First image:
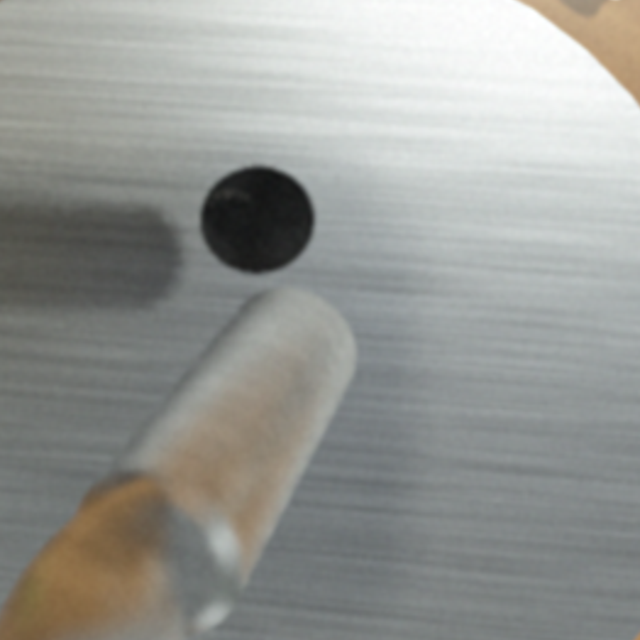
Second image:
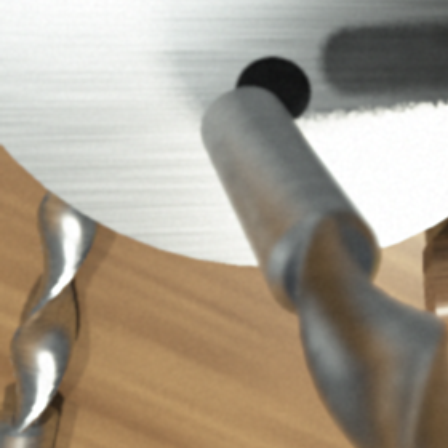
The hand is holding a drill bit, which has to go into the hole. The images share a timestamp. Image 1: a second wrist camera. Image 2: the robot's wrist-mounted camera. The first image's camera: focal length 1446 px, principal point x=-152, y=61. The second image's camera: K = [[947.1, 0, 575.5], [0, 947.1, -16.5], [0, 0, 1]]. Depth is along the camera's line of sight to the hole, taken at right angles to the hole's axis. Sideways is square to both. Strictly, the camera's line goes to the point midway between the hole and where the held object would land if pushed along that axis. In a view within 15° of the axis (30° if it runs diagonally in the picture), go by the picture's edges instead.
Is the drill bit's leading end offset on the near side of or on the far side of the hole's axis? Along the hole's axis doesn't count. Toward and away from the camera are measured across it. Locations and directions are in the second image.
near side

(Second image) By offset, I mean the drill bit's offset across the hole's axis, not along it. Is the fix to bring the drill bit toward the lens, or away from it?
Away from the lens, 3 mm.

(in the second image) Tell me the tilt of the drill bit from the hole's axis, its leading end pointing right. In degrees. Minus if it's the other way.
-19
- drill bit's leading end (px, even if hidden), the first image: x=293, y=344
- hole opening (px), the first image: x=257, y=220
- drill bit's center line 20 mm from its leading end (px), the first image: x=233, y=434
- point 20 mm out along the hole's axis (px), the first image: x=294, y=290
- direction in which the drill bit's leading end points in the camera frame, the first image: [0.48, -0.15, 0.86]
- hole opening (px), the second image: x=273, y=91
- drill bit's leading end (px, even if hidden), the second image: x=242, y=124
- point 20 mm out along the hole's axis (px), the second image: x=246, y=140
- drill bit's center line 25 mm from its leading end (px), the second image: x=289, y=202
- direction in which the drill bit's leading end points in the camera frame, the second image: [-0.49, -0.20, 0.85]
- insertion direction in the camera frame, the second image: [-0.13, -0.20, 0.97]
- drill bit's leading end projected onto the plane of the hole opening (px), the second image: x=275, y=69
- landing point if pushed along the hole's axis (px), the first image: x=250, y=253
